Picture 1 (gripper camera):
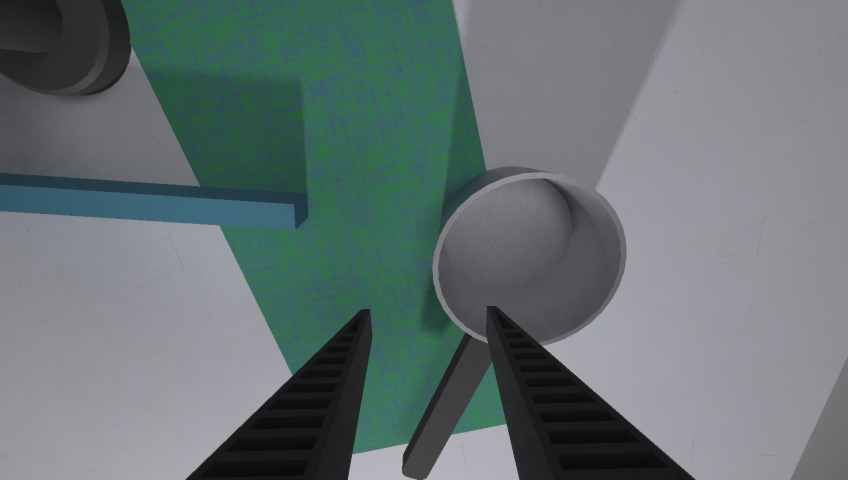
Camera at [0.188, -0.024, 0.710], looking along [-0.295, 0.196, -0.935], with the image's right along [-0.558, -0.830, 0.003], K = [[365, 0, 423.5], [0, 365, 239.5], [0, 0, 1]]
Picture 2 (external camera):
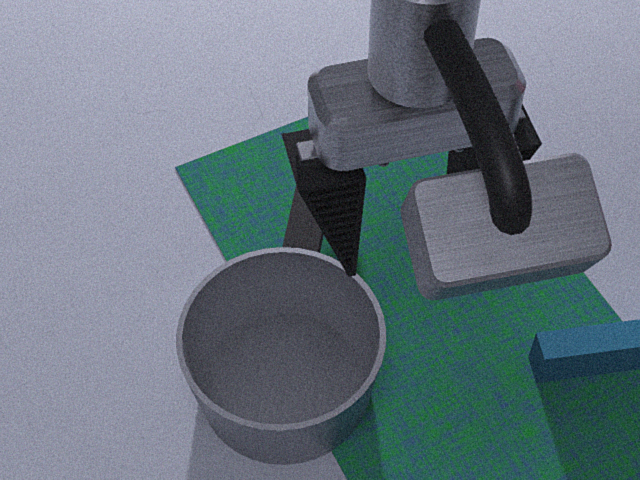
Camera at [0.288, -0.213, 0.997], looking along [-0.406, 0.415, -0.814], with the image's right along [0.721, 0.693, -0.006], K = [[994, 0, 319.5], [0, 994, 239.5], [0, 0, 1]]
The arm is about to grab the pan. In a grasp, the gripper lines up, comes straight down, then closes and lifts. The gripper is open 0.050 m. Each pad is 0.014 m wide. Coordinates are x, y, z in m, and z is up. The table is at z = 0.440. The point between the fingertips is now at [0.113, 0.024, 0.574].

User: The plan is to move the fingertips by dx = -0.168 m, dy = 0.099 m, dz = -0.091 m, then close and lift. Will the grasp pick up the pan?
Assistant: No

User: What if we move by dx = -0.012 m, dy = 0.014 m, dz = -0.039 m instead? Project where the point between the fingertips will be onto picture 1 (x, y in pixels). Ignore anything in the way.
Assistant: [418, 308]

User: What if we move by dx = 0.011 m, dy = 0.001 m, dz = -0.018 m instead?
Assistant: [413, 285]
